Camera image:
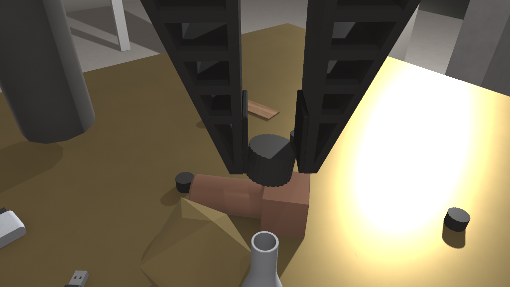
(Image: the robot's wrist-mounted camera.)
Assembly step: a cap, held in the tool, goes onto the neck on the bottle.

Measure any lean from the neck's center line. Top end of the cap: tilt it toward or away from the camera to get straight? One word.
toward
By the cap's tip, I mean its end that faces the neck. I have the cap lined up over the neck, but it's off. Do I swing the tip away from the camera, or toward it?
Away from the camera.
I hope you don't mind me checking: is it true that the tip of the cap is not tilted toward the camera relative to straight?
No
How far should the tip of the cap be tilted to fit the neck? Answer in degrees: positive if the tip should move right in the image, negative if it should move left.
+7°
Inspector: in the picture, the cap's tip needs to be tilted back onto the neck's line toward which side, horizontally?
Right
